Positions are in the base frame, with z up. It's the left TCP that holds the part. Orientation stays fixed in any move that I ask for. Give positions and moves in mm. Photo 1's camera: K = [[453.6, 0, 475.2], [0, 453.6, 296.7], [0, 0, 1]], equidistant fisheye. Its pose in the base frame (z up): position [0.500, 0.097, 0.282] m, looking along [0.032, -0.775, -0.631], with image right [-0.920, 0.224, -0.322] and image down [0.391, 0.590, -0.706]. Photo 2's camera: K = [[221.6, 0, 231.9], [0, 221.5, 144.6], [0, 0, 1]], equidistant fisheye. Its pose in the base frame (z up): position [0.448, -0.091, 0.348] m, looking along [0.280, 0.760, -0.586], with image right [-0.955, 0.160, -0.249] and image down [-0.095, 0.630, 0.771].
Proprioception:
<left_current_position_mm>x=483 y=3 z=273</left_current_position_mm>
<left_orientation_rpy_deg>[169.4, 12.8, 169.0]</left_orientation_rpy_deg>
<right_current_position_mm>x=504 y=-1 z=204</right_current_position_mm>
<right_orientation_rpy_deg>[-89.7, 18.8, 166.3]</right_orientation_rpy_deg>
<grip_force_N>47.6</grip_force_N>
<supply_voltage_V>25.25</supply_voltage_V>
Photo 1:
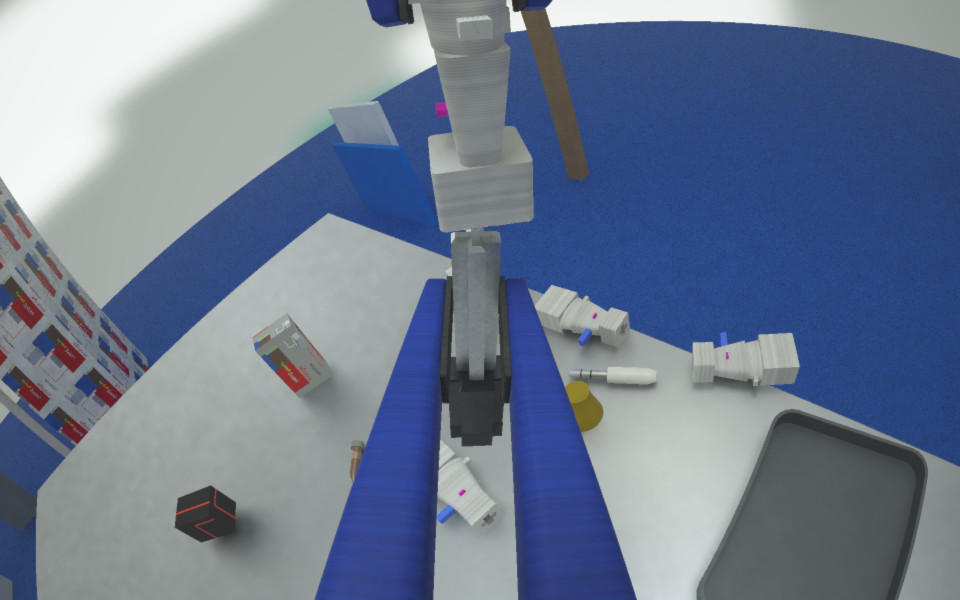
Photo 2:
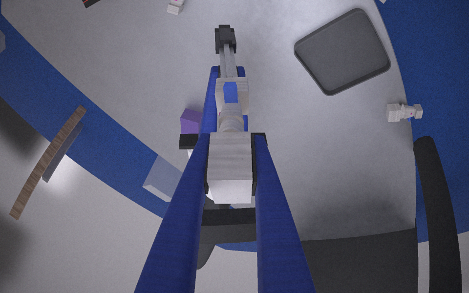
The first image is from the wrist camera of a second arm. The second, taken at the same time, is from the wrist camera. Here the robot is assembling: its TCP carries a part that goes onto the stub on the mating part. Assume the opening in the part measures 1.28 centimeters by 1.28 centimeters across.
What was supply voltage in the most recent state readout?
25.25 V
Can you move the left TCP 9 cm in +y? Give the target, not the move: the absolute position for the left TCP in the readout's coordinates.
x=483 y=93 z=273
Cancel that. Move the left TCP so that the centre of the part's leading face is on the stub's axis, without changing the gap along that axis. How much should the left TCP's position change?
x=2 y=1 z=0
